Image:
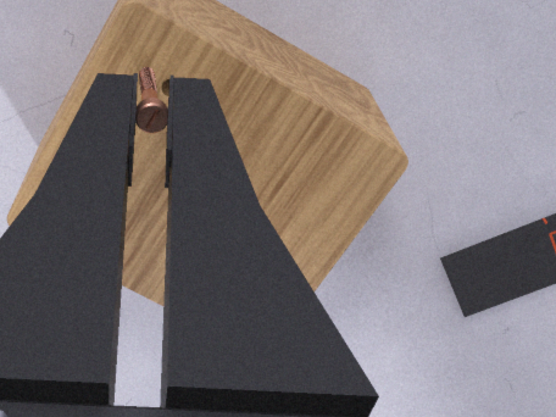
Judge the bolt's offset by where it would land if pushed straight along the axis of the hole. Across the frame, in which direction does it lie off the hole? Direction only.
left
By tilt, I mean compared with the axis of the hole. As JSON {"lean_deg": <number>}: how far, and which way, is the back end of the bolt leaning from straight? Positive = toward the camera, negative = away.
{"lean_deg": -6}
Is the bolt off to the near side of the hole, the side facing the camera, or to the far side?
near
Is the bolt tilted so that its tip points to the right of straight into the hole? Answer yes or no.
no
